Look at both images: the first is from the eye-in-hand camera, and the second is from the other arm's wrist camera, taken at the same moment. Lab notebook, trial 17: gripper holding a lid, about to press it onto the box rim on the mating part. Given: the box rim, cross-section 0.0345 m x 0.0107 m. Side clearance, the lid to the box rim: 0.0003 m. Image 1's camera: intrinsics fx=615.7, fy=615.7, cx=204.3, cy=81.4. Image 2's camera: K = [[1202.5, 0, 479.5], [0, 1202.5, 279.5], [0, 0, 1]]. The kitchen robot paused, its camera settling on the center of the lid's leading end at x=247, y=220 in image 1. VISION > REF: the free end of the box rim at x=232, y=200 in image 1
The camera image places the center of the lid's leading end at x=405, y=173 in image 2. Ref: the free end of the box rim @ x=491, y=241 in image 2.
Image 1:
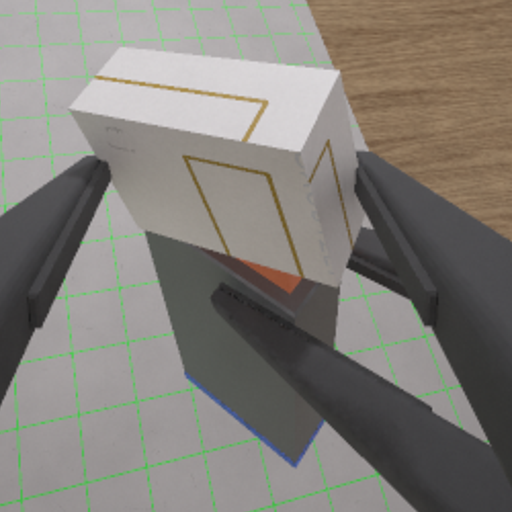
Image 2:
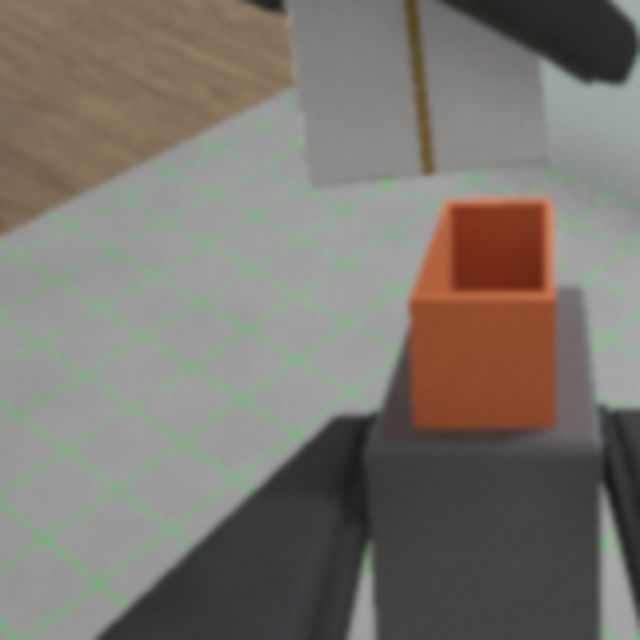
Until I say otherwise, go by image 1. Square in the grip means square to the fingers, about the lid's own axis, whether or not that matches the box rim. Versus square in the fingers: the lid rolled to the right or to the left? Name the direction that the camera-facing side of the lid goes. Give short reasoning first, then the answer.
Across its leading end, its midline runs from x=159, y=197 to x=353, y=248
Square in the fingers, that would run from x=144, y=237 to x=357, y=202
So it's rolled about 27° to the left
Final answer: left

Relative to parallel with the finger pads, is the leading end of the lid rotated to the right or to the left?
right

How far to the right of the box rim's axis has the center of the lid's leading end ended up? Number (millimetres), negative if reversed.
2.3

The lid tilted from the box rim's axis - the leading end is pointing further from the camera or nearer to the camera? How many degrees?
nearer, 3°

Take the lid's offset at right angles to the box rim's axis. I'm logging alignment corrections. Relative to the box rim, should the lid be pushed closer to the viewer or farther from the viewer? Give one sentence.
It should be pushed farther from the viewer.

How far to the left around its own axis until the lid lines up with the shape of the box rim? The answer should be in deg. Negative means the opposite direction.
12

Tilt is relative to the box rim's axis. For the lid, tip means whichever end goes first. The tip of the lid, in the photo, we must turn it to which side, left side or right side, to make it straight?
left

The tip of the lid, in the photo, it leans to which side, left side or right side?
right

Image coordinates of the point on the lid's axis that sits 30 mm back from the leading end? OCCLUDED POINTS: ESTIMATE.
x=199, y=100

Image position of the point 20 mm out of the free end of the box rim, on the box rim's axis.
x=225, y=132

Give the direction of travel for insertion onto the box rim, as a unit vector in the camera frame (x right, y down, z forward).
[0.10, 0.73, 0.67]

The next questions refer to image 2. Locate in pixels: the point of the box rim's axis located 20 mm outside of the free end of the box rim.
x=486, y=5

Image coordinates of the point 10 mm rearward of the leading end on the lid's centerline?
x=391, y=44

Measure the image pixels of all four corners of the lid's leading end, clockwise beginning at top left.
x=307, y=181, x=467, y=164, x=550, y=162, x=309, y=188

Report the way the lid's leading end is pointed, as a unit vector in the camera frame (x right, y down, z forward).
[0.10, 0.99, 0.11]

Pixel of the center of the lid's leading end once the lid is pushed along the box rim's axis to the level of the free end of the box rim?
x=409, y=269

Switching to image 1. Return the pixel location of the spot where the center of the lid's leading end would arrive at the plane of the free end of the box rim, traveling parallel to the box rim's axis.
x=249, y=244

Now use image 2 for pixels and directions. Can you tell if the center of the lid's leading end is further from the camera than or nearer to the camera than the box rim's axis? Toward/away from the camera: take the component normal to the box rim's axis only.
nearer
